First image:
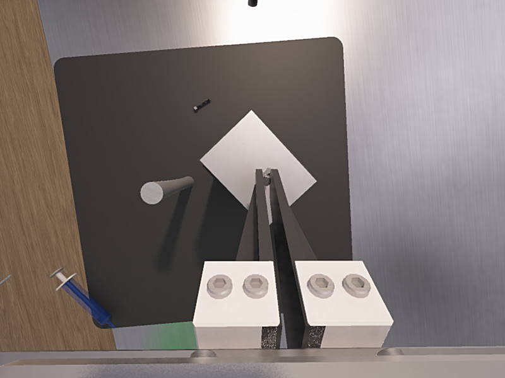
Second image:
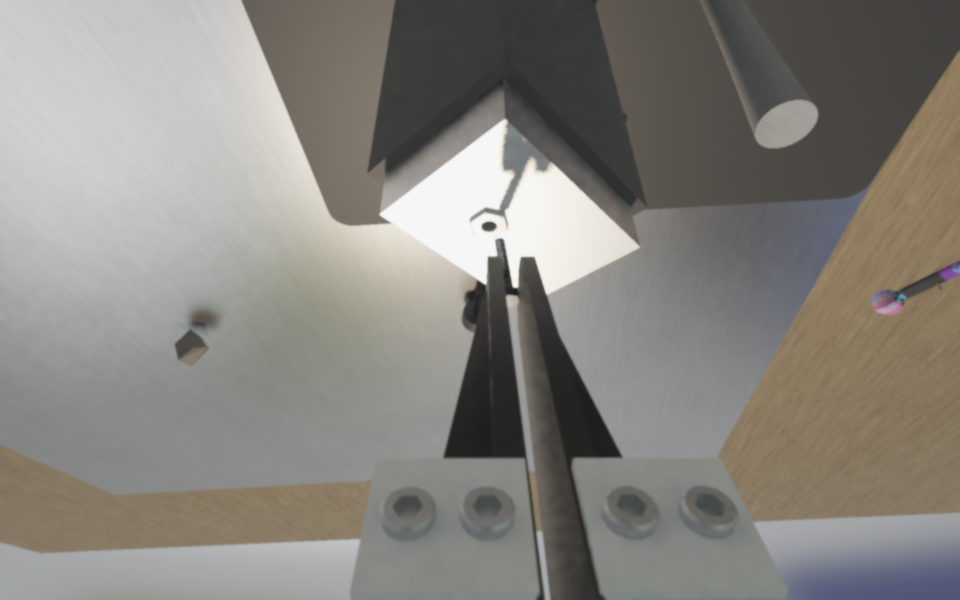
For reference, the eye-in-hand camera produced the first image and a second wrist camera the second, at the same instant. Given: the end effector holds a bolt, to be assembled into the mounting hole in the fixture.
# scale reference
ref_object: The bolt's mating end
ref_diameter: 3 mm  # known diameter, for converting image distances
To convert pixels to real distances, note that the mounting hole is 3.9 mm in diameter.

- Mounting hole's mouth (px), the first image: (270, 176)
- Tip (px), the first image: (266, 176)
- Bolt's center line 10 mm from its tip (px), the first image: (266, 178)
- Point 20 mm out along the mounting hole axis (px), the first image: (273, 178)
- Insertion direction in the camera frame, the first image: [-0.02, -0.10, 0.99]
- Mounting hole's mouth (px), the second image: (489, 226)
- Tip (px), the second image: (499, 241)
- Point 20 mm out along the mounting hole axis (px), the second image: (490, 288)
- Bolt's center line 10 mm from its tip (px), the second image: (504, 270)
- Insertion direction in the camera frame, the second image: [-0.01, -0.81, 0.58]
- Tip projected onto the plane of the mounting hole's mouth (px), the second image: (498, 226)
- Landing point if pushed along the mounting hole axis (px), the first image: (266, 176)

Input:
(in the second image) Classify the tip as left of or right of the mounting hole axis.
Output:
Right

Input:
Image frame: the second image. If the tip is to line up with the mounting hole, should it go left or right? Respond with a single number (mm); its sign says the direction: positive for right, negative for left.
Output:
-2.6

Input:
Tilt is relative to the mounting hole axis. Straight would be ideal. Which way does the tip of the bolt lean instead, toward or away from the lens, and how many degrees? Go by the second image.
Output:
Away from the lens, 3°
